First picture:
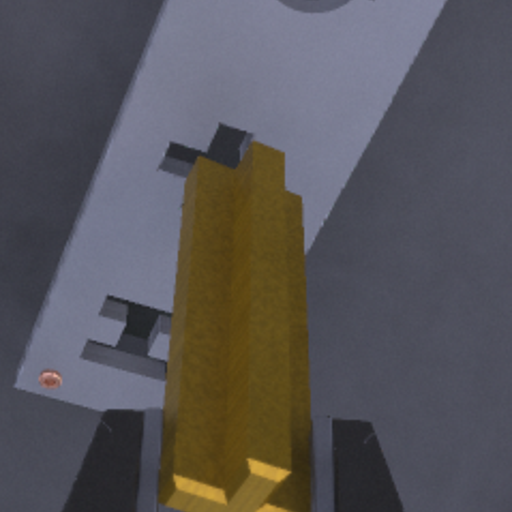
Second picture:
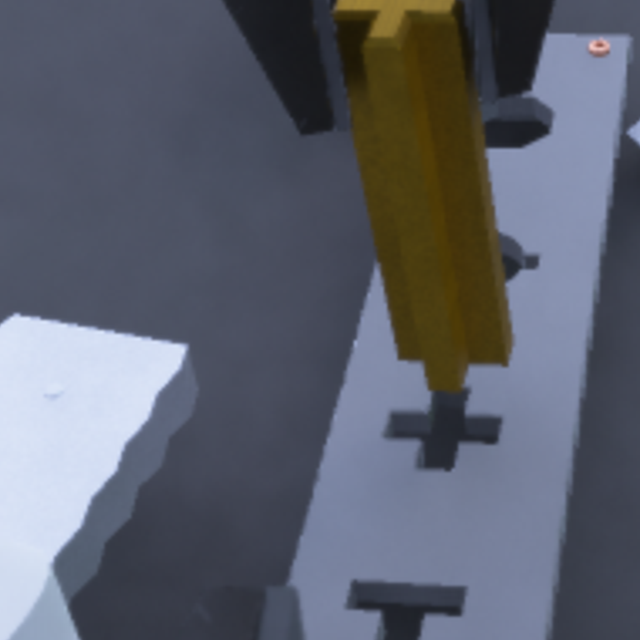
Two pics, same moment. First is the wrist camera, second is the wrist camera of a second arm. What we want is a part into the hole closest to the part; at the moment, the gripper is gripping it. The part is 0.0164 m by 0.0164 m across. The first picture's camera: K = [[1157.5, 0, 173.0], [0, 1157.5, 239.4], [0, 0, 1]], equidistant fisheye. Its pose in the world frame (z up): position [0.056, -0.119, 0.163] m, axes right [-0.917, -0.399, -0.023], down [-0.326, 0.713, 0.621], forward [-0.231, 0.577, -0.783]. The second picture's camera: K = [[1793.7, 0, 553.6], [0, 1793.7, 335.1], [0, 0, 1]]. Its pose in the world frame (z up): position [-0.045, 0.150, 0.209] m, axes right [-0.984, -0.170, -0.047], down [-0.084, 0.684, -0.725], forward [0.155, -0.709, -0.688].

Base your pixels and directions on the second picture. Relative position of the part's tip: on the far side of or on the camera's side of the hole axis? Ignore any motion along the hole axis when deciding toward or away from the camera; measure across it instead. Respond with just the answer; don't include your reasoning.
far side
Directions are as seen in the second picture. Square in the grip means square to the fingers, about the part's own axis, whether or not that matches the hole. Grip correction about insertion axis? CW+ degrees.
-22°
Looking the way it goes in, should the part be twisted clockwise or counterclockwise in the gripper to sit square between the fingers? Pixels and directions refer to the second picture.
It should be twisted counterclockwise in the gripper.
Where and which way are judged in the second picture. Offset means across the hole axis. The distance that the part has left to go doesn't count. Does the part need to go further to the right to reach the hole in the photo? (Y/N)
N
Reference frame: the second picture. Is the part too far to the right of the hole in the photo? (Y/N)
Y
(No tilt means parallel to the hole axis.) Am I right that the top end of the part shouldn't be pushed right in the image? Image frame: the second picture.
No
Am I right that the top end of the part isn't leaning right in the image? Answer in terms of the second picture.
Yes
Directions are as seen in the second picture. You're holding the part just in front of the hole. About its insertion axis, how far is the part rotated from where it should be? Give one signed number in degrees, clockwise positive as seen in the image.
+3°
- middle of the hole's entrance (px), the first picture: [216, 173]
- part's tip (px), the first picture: [243, 185]
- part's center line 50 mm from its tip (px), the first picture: [236, 441]
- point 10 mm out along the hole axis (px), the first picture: [217, 212]
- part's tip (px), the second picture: [457, 356]
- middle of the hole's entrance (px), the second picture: [443, 426]
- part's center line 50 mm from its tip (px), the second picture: [408, 75]
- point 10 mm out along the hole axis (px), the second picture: [437, 378]
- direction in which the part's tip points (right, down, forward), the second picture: [0.09, 0.73, 0.68]
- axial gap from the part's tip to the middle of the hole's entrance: 9.3 mm
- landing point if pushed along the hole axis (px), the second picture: [462, 400]
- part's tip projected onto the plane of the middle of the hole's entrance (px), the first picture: [242, 149]
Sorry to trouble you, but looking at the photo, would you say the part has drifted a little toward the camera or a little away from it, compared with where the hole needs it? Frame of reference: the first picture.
toward
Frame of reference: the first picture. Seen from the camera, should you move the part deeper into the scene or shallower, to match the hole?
Deeper
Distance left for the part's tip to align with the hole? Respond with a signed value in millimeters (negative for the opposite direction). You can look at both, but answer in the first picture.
4.0
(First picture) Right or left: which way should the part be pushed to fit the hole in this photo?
It should be pushed to the left.
